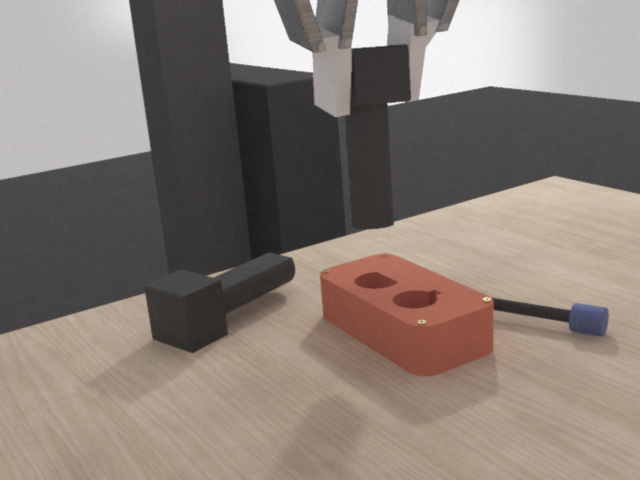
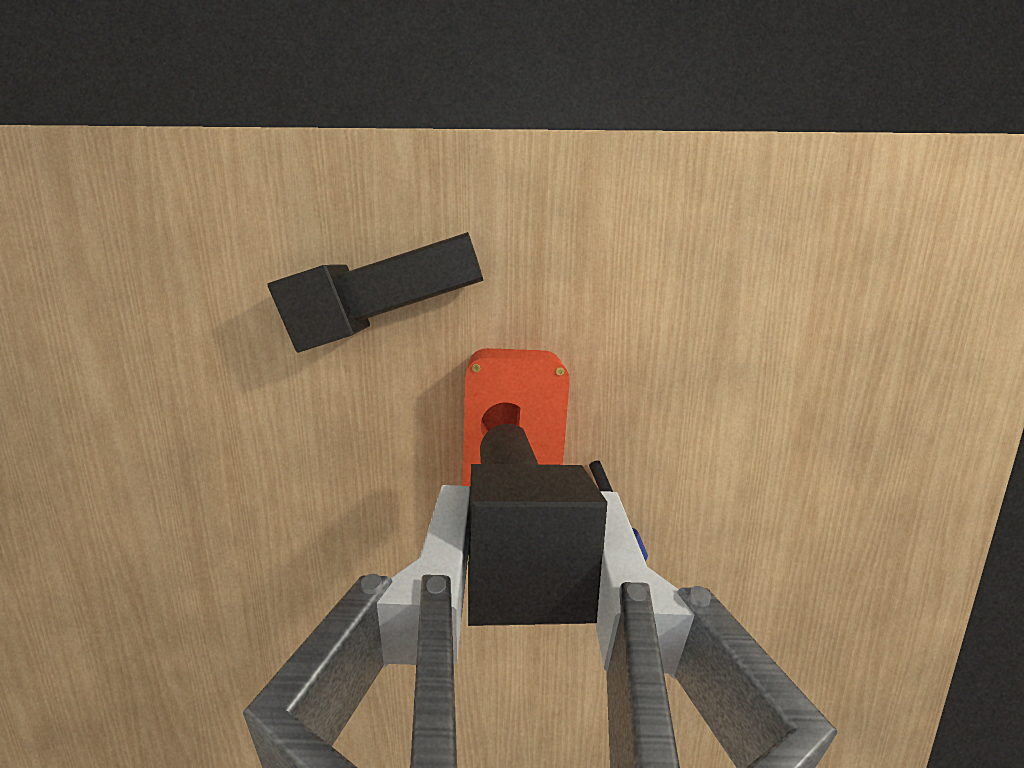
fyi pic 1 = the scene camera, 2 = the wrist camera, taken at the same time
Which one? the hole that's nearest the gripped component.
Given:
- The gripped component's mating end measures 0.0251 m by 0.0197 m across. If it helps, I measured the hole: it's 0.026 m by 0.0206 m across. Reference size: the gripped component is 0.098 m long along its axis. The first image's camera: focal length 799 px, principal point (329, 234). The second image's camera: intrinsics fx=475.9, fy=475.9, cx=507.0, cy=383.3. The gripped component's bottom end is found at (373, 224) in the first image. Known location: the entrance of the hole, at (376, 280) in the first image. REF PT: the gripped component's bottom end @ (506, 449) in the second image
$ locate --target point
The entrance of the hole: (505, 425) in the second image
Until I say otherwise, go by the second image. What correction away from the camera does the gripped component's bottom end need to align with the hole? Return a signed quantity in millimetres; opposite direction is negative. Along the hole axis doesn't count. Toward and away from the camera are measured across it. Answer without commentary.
0

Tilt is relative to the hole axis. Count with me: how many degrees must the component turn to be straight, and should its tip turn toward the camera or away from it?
4 degrees, toward the camera.

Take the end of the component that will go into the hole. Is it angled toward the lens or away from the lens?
Away from the lens

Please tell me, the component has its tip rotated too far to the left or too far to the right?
Too far to the left.

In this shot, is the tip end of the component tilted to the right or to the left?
It's tilted to the left.
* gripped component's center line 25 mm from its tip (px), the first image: (370, 180)
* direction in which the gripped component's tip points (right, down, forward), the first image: [0.07, 0.97, 0.23]
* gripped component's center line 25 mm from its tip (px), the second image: (511, 468)
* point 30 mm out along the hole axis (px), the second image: (506, 447)
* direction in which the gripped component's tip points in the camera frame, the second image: [-0.08, -0.17, 0.98]
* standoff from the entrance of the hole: 34 mm
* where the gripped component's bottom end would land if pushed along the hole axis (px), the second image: (505, 425)
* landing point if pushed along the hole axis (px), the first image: (376, 279)
